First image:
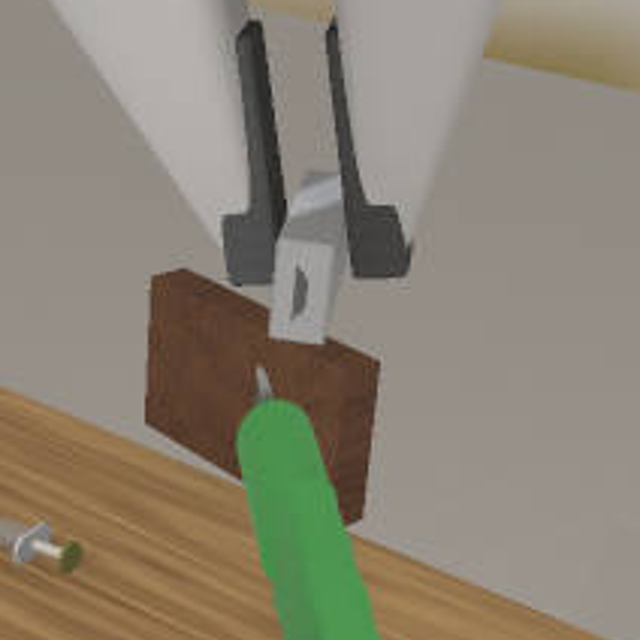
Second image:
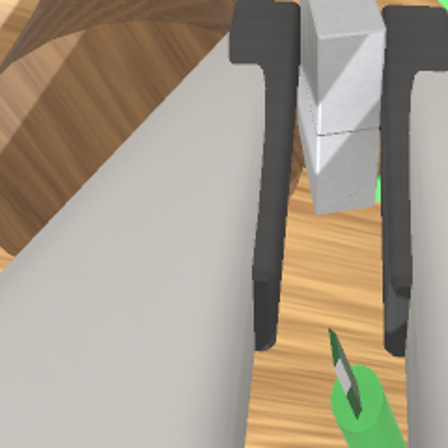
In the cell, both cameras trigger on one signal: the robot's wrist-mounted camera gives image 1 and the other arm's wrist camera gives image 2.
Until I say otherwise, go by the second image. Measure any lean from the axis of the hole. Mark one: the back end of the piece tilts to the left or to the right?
right
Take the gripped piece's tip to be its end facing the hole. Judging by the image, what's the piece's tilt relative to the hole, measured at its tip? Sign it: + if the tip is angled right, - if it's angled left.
-16.6°
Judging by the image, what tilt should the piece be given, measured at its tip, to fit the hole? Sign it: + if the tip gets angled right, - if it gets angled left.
16.6°
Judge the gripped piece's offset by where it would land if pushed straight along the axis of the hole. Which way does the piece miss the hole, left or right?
right
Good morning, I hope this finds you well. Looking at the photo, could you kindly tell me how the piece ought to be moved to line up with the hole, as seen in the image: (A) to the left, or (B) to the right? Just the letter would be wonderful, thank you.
A
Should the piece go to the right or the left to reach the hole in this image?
The left
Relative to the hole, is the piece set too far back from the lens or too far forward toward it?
Too far forward toward the lens, 3 mm.
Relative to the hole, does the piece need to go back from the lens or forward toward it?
Back from the lens, 3 mm.
